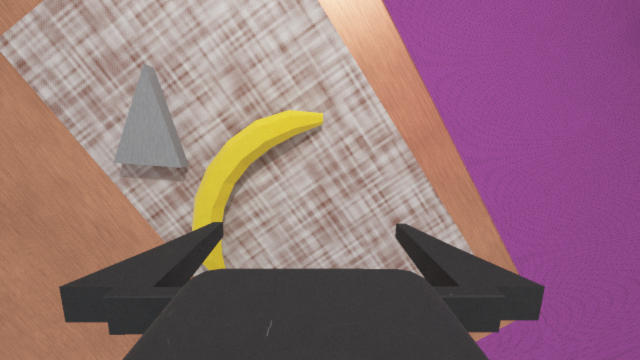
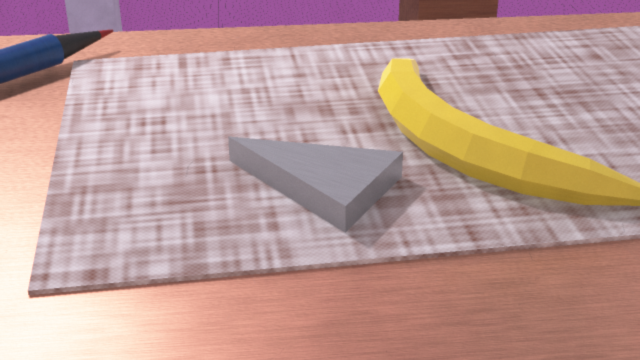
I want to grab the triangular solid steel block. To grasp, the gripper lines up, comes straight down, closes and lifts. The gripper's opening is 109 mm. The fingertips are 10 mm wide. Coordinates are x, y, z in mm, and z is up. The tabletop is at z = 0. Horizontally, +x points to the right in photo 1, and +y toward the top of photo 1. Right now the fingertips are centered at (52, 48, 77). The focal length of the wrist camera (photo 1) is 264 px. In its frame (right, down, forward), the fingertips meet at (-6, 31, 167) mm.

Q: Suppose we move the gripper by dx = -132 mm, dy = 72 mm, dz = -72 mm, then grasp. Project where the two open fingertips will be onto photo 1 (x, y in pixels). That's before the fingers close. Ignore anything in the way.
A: (84, 115) and (218, 118)

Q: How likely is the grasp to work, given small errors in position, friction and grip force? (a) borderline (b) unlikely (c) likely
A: c

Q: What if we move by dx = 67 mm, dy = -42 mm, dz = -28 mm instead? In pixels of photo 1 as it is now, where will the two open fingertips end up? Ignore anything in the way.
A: (327, 266) and (466, 266)

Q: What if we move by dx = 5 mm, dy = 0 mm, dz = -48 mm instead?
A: (248, 206) and (382, 208)
